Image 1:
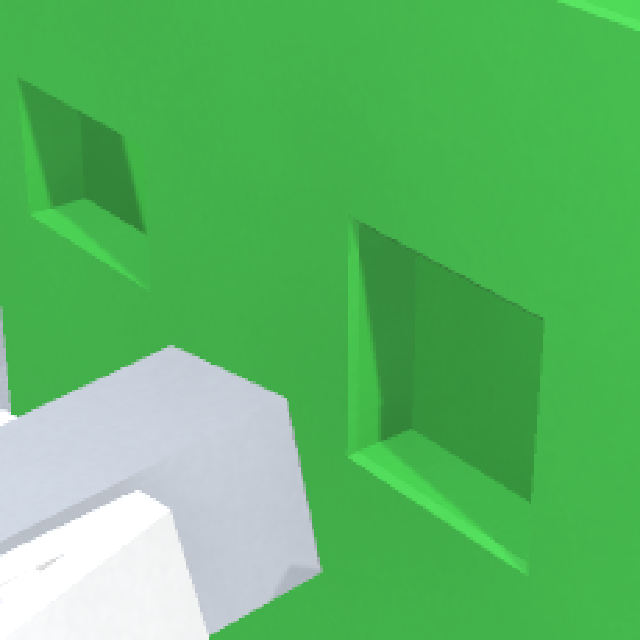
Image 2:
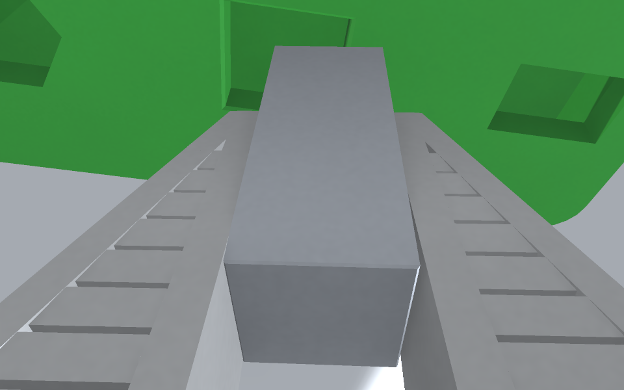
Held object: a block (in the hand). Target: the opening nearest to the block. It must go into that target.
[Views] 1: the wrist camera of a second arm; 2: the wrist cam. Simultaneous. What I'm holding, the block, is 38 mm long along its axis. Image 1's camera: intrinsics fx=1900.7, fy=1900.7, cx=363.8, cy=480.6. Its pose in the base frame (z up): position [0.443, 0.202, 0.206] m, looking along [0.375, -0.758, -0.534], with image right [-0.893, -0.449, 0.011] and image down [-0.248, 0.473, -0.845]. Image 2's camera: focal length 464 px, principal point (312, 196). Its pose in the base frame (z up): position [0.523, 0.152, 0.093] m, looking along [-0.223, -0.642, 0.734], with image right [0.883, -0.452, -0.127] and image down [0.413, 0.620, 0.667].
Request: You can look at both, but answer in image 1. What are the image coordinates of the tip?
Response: (247, 456)
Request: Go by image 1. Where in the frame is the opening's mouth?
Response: (436, 394)
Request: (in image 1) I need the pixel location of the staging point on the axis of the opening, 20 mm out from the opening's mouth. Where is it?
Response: (215, 483)
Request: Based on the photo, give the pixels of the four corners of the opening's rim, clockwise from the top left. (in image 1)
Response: (353, 225), (537, 323), (521, 565), (351, 453)
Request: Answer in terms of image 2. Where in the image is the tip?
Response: (327, 94)
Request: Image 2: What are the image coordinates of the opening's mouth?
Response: (283, 67)
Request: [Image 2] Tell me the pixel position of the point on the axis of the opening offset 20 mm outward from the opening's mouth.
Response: (270, 146)
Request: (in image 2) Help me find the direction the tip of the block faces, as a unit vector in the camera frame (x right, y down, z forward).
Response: [0.04, -0.66, 0.75]
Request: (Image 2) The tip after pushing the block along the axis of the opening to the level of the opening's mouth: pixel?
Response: (329, 50)
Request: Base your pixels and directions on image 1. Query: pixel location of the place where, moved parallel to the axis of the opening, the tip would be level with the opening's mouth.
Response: (373, 406)
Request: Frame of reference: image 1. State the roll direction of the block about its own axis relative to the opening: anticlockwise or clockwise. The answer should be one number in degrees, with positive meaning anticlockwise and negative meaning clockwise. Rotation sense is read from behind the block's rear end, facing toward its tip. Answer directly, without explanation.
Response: 8
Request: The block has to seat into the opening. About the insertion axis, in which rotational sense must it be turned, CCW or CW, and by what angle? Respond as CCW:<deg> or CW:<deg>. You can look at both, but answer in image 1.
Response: CW:8
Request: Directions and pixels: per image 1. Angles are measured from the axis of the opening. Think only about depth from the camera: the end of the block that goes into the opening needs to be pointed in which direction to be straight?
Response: Away from the camera
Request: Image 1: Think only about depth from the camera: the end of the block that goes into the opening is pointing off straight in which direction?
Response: Toward the camera
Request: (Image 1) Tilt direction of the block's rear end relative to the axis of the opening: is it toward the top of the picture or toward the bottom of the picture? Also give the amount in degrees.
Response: Down, 5°
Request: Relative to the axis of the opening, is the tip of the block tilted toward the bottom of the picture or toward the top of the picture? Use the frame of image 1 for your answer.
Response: Up
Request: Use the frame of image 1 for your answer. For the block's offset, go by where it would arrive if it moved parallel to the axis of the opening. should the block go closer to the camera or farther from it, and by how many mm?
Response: closer to the camera, 8.5 mm
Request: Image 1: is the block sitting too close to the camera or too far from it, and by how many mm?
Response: too far from the camera, 8.5 mm
